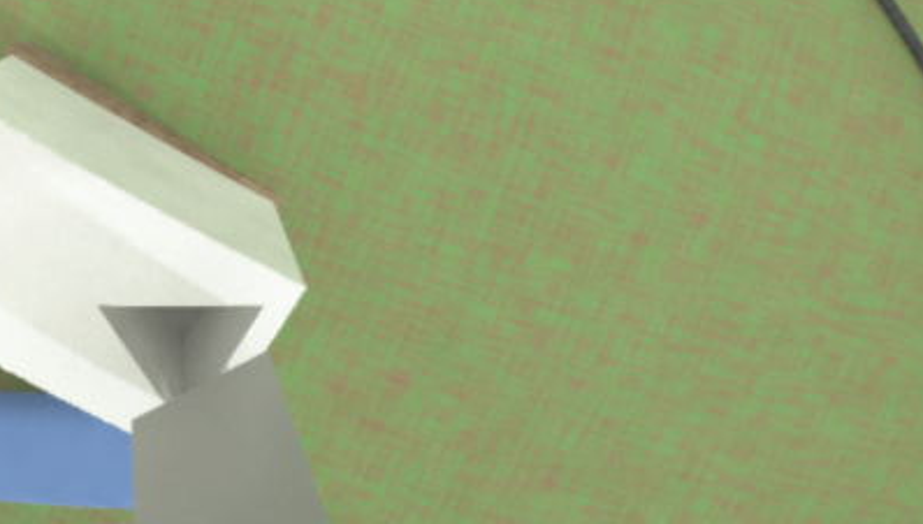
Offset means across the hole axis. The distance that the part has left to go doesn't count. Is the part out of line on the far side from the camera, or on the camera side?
On the far side from the camera, 9.6 mm.
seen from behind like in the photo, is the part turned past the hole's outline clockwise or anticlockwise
anticlockwise
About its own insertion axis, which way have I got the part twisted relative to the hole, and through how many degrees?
Counterclockwise, through 30 degrees.
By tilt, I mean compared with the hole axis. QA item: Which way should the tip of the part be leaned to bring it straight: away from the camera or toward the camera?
The tip should be leaned 3° away from the camera.
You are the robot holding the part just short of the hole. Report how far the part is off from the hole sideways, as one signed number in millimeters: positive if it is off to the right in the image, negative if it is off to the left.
+7.0 mm
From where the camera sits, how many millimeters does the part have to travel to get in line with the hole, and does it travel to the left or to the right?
7.0 mm, to the left
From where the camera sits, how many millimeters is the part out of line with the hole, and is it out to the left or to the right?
7.0 mm, to the right
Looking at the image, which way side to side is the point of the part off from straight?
Left
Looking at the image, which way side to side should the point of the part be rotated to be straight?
Right
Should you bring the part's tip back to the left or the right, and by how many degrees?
The right, 4°
